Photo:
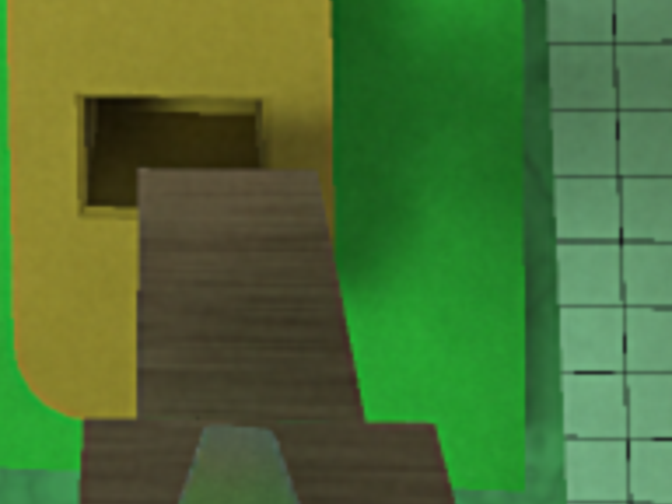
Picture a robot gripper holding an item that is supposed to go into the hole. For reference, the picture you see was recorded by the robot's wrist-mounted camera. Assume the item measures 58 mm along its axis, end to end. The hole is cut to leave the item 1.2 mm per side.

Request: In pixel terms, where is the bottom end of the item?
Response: (228, 217)
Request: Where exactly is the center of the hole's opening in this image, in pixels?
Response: (173, 158)
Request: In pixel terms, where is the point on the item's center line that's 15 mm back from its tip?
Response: (237, 321)
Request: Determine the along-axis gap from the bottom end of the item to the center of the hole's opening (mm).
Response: 12.3
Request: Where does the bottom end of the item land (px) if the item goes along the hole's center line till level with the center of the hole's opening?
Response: (224, 155)
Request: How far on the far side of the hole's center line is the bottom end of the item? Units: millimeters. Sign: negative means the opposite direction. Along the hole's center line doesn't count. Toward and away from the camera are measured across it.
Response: -0.5
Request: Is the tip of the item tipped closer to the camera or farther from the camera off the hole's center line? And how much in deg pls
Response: 5 degrees closer
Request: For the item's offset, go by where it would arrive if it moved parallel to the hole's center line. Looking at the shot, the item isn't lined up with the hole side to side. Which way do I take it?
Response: Left
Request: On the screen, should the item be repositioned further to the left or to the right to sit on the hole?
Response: It should be repositioned further to the left.
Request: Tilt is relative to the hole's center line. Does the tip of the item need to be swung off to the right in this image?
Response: Yes.
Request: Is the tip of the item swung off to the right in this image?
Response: No.
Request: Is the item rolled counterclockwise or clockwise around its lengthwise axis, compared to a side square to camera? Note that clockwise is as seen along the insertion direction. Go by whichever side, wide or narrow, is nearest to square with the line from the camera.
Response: Clockwise
